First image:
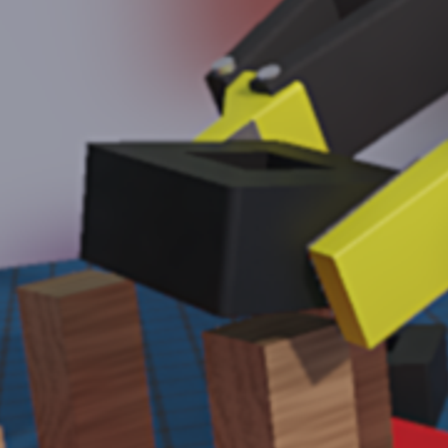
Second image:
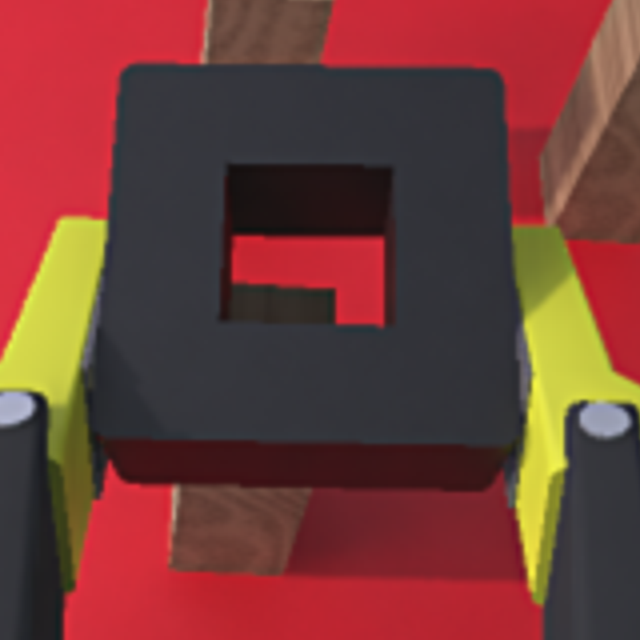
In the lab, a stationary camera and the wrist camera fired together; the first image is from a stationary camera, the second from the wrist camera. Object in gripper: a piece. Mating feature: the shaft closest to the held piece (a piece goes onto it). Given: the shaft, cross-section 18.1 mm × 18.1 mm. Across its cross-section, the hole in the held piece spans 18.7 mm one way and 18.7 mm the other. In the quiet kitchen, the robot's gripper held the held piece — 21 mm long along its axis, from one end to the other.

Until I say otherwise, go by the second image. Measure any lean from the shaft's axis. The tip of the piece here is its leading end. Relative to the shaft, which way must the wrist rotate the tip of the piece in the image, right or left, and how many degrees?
Left, 5 degrees
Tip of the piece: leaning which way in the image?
Right
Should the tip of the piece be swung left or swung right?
It should be swung left.
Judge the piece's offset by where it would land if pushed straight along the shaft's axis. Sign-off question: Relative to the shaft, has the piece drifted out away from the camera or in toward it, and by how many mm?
Out away from the camera, 2 mm
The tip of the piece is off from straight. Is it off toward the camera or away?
away
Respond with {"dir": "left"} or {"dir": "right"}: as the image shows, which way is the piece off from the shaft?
{"dir": "right"}
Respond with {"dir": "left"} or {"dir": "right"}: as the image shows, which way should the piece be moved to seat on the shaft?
{"dir": "left"}
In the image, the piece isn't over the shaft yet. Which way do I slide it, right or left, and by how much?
Left, 4 mm
